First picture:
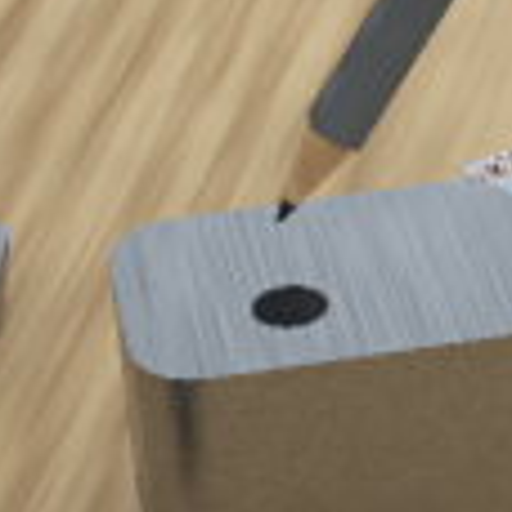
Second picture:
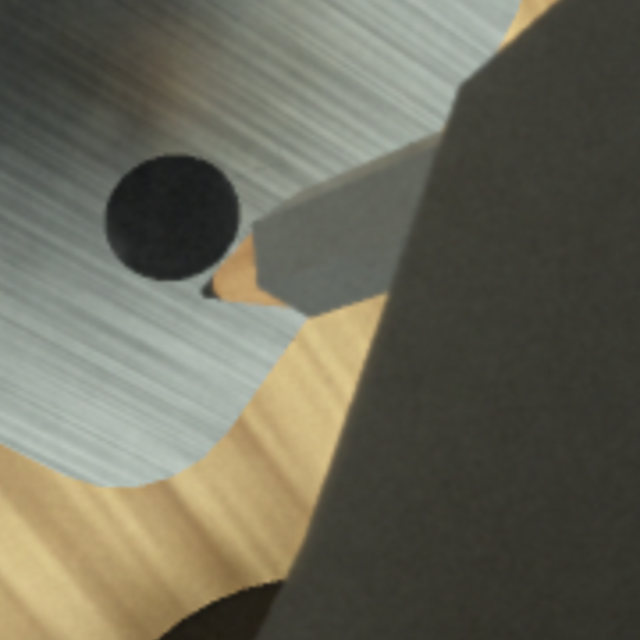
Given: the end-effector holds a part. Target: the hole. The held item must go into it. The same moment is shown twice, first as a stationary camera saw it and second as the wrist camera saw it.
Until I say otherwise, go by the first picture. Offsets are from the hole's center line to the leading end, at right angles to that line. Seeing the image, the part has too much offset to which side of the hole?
The left

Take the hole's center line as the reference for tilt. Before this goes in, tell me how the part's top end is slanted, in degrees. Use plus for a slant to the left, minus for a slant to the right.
-34°

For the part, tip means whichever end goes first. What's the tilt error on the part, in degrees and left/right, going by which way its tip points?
34° left

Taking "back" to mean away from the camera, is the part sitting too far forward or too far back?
too far forward

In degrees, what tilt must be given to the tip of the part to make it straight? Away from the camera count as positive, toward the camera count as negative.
+5°
